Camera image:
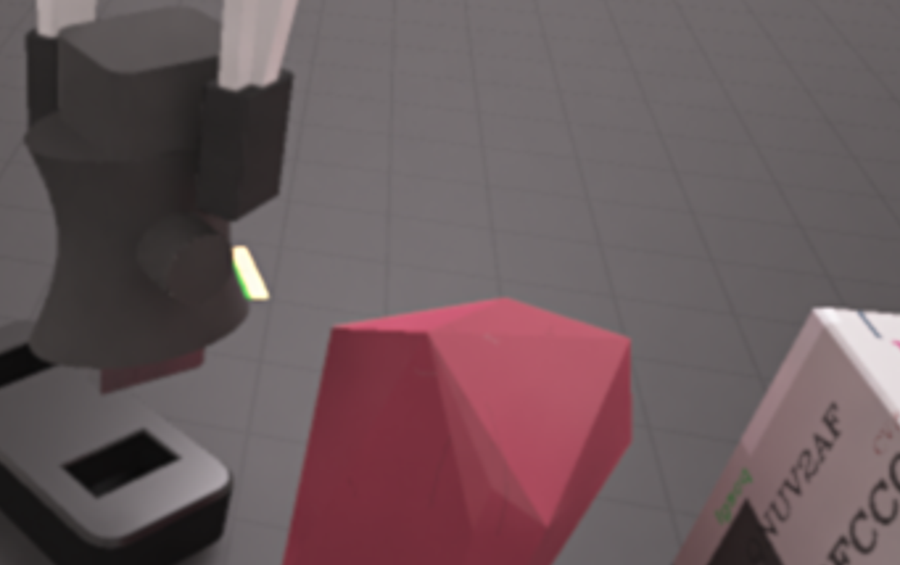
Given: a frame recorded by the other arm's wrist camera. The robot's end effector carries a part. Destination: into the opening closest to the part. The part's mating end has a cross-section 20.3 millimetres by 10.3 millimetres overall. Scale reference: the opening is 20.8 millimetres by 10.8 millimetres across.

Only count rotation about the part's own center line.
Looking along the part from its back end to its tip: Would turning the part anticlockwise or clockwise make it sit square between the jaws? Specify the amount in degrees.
22.8° anticlockwise
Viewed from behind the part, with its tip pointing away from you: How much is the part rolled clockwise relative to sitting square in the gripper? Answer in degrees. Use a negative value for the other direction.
22.8
